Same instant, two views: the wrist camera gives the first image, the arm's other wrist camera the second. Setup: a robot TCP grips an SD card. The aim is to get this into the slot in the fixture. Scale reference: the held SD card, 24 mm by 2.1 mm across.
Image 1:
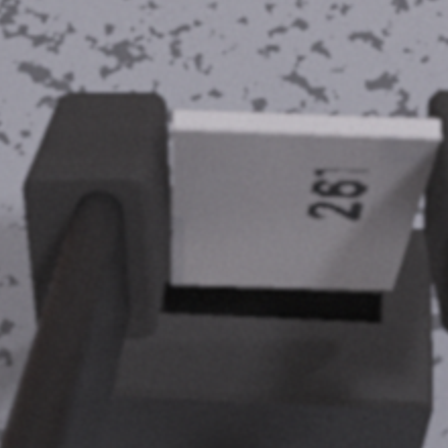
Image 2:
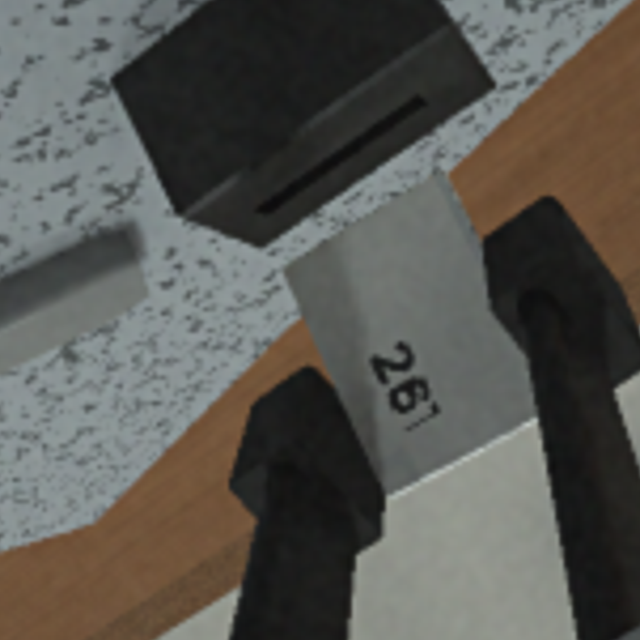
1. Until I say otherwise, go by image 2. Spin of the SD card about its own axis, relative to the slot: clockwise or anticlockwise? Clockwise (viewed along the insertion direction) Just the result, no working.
anticlockwise

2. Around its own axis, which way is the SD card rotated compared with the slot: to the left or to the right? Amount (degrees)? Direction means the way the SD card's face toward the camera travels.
left, 3°

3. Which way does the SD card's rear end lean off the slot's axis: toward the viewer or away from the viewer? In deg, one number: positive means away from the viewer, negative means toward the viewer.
1

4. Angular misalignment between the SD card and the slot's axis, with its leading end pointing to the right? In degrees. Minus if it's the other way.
4

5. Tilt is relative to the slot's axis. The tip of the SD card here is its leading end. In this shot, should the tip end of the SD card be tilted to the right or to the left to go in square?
It should be tilted to the left.

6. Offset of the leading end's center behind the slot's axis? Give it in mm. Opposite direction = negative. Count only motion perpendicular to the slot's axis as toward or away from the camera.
-1

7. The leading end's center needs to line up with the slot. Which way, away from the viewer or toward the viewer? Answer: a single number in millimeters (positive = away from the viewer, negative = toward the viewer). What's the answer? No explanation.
1
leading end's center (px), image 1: [282, 278]
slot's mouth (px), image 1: [271, 302]
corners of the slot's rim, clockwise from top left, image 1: [161, 281], [383, 292], [382, 324], [157, 313]
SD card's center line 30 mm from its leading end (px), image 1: [305, 135]
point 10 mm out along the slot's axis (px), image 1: [270, 264]
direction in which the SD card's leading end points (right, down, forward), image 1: [-0.09, 0.51, 0.86]
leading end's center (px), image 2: [361, 220]
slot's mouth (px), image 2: [340, 156]
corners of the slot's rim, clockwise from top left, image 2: [253, 210], [418, 93], [428, 103], [266, 216]
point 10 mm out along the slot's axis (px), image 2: [377, 220]
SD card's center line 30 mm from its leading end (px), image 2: [467, 438]
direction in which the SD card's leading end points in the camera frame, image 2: [-0.43, -0.88, 0.21]
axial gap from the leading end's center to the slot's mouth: 9 mm
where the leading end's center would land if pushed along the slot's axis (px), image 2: [326, 160]
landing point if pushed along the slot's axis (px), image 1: [282, 314]

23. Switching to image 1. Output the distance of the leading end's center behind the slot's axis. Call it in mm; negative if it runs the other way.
-2

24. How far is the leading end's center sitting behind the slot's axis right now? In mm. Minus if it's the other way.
-2

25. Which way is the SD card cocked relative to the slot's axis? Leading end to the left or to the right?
left

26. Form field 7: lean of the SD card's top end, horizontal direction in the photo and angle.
Right, 4°
